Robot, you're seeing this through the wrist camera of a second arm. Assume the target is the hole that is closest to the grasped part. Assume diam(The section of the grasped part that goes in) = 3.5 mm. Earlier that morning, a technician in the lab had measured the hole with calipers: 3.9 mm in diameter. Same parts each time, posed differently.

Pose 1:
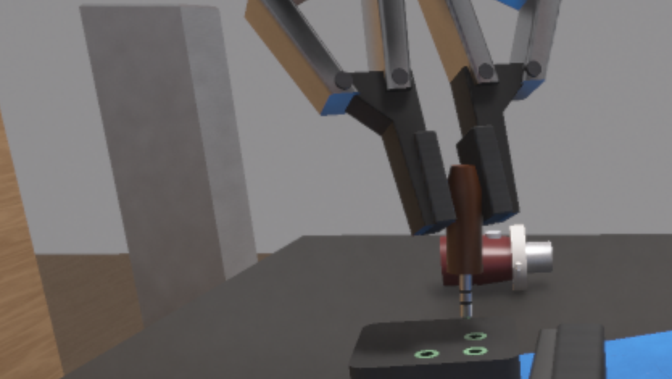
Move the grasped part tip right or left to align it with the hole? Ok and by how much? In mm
2.3 mm right
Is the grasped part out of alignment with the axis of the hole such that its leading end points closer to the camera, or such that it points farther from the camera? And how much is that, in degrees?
3° closer
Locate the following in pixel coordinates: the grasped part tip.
[466, 317]

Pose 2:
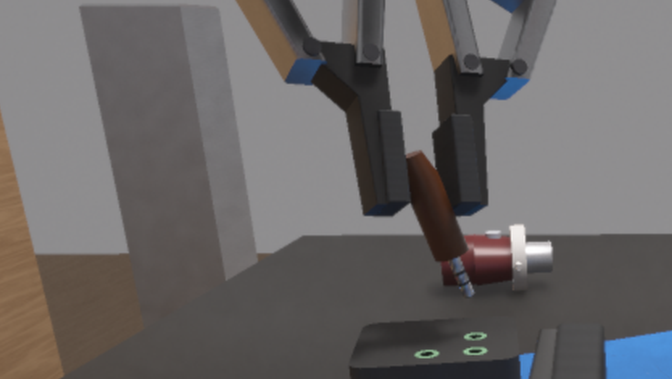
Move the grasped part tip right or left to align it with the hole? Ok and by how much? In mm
0.9 mm right
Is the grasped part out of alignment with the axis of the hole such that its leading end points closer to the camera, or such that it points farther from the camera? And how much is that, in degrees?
4° farther
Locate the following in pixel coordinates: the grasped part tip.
[469, 296]

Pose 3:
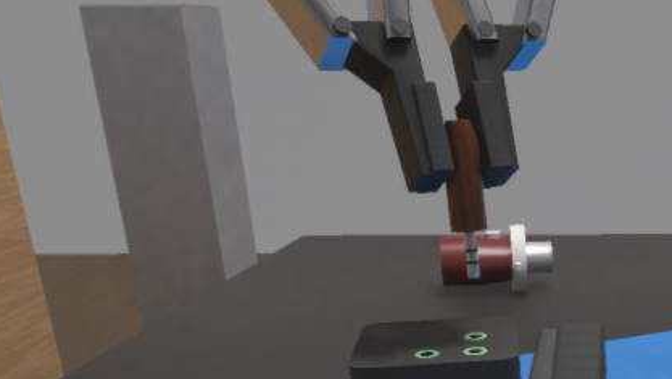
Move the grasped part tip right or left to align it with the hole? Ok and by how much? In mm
0.9 mm left
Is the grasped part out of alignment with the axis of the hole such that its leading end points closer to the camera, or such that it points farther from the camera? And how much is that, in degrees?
5° closer
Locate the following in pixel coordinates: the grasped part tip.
[474, 278]

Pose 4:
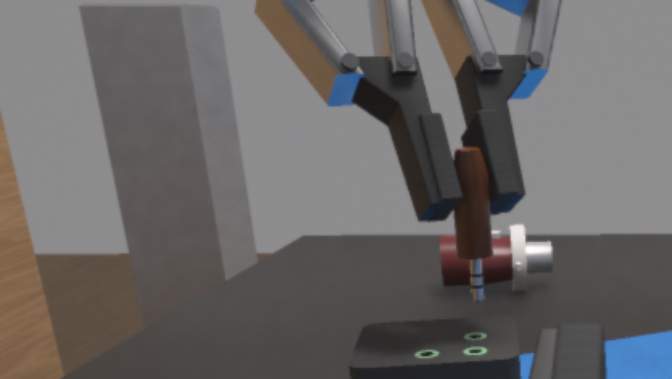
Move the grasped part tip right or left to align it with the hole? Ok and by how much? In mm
1.6 mm left
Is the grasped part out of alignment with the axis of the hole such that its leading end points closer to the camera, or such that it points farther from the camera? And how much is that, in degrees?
0°
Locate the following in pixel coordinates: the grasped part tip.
[478, 300]

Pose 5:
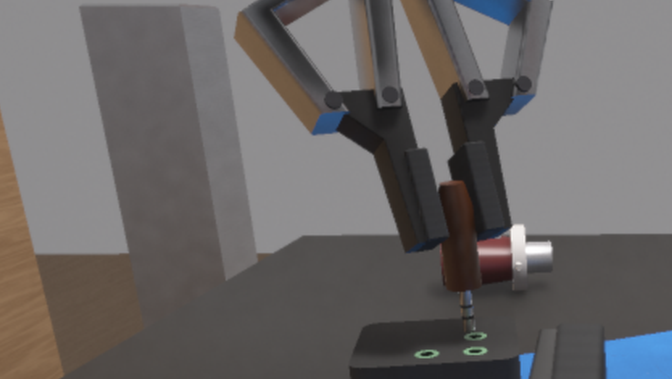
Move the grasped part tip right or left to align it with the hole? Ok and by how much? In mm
1.6 mm right
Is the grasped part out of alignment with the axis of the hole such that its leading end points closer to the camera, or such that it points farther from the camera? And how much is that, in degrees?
1° farther
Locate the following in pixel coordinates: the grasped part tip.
[469, 331]

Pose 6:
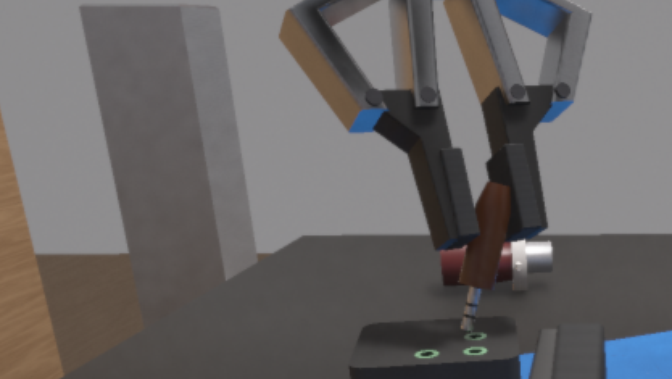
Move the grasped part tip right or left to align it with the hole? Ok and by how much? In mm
2.6 mm right
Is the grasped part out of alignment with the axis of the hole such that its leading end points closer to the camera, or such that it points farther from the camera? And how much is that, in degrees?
9° closer
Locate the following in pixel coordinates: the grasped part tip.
[466, 330]

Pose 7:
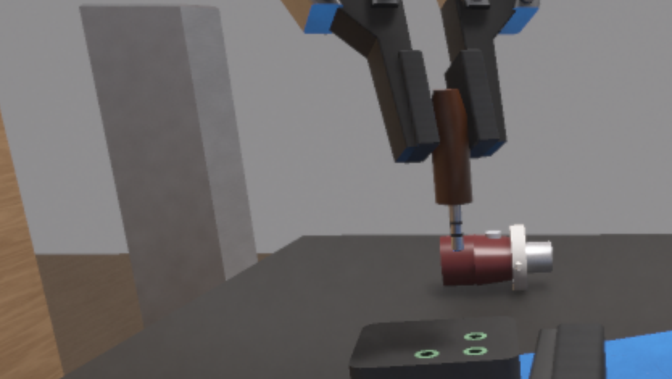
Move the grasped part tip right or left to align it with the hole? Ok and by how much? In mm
3.2 mm right
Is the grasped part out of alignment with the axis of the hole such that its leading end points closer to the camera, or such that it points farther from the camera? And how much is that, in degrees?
0°
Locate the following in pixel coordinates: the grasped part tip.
[457, 250]

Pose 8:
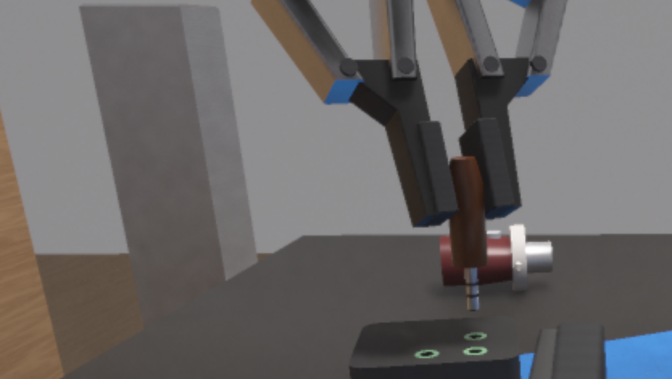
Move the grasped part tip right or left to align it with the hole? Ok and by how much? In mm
0.0 mm
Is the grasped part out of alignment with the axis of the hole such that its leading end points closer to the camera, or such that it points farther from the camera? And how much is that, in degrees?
0°
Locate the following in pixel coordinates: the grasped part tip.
[473, 309]
